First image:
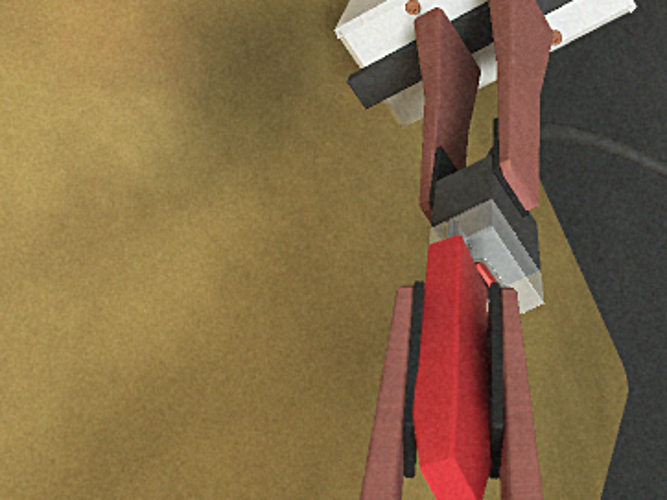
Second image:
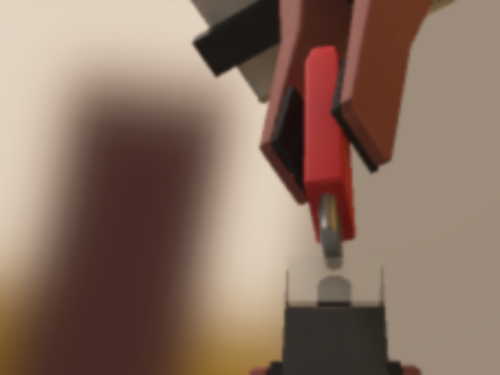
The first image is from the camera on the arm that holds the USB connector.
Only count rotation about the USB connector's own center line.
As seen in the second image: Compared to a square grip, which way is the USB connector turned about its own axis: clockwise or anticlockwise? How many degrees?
clockwise, 23 degrees
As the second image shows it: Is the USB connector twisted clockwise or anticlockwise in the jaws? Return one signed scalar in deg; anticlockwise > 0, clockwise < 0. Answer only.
-23
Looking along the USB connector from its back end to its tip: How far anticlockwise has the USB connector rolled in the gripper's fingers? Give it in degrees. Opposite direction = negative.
+23
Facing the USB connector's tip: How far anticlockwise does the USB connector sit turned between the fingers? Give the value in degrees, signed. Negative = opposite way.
-23
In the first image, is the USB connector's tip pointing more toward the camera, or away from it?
away
